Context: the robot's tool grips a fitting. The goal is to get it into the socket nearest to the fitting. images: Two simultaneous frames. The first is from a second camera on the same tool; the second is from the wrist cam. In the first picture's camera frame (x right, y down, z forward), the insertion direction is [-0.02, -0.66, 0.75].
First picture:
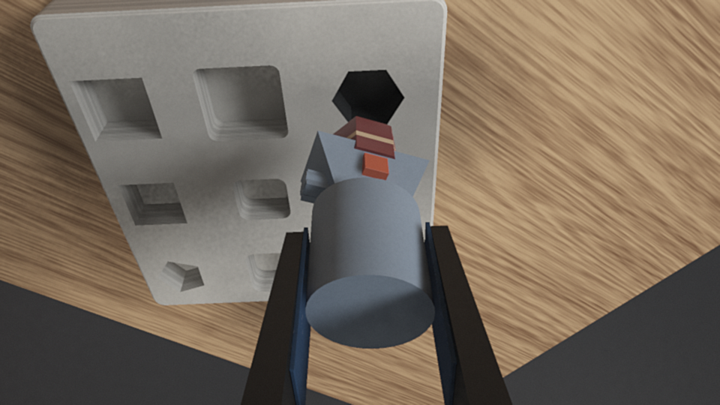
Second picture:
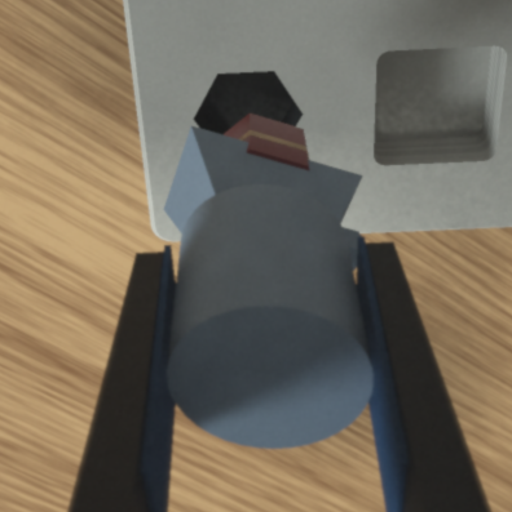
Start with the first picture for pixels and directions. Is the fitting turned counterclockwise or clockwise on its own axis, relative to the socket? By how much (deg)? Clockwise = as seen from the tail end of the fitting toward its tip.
Clockwise, 21°

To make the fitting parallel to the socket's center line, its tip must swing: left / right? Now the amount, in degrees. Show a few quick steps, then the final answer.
Tip at x=363, y=144
50 mm back along its center line: x=368, y=270
If it were straight, that would be at x=368, y=270
The difference has a component of 0.0 px left
At about 4.35 px/mm, that's 0.0 / 4.35 = 0.0 mm
Its tail end leans asin(0.0 / 50) = 0° that way
So: 0°

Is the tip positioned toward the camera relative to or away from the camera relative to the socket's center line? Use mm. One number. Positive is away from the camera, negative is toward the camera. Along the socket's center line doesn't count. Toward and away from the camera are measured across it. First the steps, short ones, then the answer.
The first picture: tip at x=363, y=144, socket at x=368, y=99
The second picture: tip at x=260, y=159, socket at x=248, y=116
Let g be the gap along the axis, d the offset away from the first picture's camera, and s the offset to the right in the first picture
s ≈ -2.4 mm
In the first picture it looks 13.2 mm out along the axis: 0.51 g + 0.86 d + 0.01 s = 13.2
In the second picture it looks 8.5 mm out along the axis: 0.43 g - 0.9 d + 0.04 s = 8.5
Solving: g = 23.3 mm, d = 1.6 mm
So: 1.6
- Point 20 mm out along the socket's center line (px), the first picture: x=370, y=133
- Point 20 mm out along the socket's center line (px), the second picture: x=248, y=159
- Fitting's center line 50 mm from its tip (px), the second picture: x=267, y=322
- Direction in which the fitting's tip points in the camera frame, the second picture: [-0.01, -0.52, 0.86]
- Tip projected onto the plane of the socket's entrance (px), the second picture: x=258, y=109
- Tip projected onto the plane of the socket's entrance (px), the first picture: x=361, y=104

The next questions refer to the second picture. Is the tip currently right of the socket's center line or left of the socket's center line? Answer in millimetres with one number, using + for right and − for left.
2.3

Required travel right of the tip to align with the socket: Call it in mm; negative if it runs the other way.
-2.3
